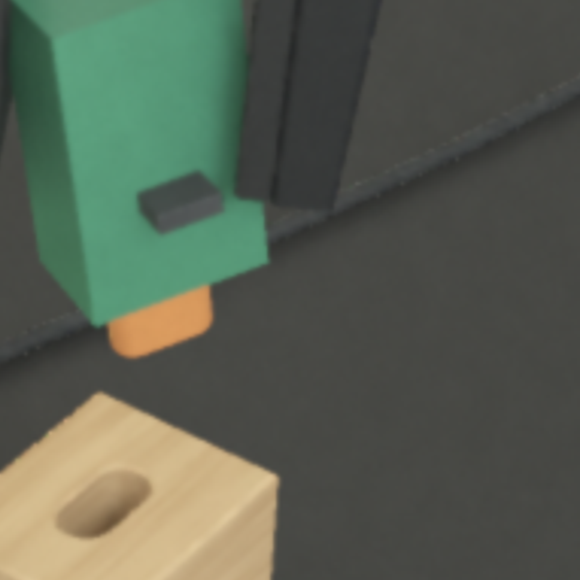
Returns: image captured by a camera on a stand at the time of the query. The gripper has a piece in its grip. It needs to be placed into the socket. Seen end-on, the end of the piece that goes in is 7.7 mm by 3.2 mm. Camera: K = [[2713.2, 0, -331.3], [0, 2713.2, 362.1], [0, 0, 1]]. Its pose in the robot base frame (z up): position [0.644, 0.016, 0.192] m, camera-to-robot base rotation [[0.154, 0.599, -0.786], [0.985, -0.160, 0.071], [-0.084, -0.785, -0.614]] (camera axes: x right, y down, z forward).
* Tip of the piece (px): (162, 333)
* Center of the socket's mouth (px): (103, 500)
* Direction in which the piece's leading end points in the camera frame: [0.21, 0.78, 0.58]
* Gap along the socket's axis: 12 mm
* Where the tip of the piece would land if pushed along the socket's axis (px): (157, 463)
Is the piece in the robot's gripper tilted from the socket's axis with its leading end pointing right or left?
Right
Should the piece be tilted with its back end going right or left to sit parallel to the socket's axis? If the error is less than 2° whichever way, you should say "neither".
Right
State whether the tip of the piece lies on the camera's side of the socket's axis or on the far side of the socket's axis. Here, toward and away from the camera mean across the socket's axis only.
Far side
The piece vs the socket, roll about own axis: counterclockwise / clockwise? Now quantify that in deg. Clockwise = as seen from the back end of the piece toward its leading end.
28° clockwise
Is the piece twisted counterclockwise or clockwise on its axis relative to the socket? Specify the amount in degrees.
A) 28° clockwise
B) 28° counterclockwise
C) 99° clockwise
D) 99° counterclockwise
A
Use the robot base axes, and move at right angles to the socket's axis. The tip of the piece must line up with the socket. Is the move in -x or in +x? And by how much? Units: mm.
3 mm +x
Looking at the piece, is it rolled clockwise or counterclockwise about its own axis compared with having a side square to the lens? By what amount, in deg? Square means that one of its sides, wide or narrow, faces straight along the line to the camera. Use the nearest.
21° counterclockwise
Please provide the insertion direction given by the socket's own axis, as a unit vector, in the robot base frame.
[0.00, 0.00, -1.00]
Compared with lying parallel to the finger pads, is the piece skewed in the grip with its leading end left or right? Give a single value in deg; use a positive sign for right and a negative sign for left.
+10
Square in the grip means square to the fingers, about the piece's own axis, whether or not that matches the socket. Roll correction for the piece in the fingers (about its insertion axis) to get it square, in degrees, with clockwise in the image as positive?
30°
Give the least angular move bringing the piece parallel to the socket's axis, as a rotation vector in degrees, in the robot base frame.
[-7, 3, 0]
